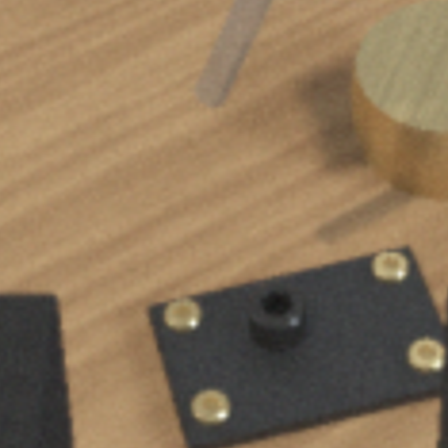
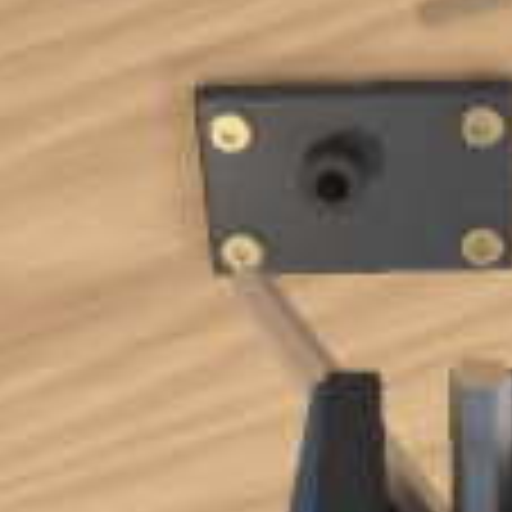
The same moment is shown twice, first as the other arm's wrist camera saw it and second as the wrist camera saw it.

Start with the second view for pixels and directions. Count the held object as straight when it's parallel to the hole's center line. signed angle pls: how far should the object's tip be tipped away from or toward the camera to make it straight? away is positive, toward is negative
-5°
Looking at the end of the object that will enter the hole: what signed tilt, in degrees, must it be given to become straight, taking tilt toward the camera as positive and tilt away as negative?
5°
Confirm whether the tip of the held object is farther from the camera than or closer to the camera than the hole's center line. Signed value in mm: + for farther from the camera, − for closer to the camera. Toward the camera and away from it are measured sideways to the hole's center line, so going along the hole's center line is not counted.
-5.7
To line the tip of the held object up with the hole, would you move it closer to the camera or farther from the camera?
farther
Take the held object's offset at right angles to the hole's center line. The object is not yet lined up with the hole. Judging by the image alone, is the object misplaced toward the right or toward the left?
Toward the left
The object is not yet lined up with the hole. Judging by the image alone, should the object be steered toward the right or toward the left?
Toward the right
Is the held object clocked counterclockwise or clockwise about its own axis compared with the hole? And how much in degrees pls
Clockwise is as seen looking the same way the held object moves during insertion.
Unclear from this view: somewhere between 15° clockwise and 20° counterclockwise. I'd look again from closer, or from another side.
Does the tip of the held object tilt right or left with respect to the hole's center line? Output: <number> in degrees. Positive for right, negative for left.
-23
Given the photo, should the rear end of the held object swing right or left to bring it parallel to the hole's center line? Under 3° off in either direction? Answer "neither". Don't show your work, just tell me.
left
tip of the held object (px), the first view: (207, 98)
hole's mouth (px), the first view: (276, 303)
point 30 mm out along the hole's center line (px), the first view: (271, 187)
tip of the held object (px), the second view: (246, 280)
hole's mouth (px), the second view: (332, 186)
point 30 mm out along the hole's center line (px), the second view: (320, 278)
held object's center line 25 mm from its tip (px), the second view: (318, 377)
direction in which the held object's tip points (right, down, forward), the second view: [-0.40, -0.47, 0.79]
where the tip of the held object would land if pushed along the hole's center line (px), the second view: (277, 141)
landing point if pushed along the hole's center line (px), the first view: (222, 280)
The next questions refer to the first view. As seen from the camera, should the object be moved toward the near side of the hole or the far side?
near
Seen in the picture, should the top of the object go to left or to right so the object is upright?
left
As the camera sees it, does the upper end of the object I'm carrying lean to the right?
Yes
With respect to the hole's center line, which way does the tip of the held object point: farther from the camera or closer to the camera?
closer
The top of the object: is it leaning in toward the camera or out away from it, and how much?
Out away from the camera, 5 degrees
